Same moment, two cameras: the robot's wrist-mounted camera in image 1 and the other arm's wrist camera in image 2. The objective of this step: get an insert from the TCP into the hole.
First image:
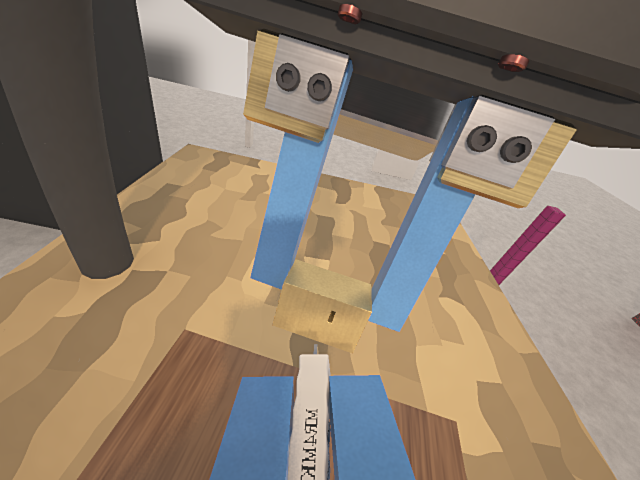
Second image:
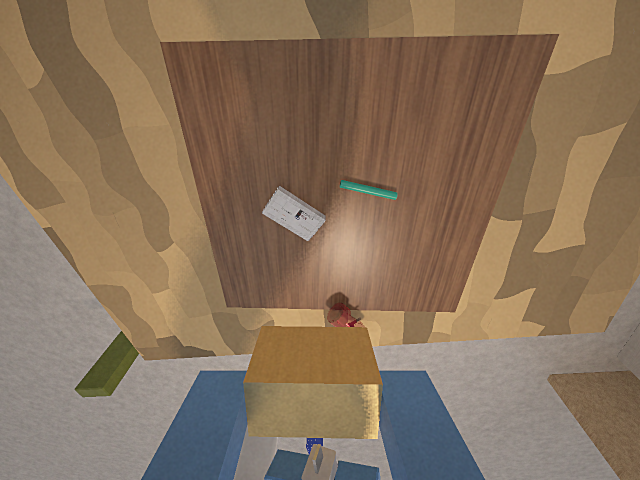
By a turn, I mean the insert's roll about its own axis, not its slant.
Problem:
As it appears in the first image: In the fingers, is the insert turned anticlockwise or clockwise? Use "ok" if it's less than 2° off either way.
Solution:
anticlockwise
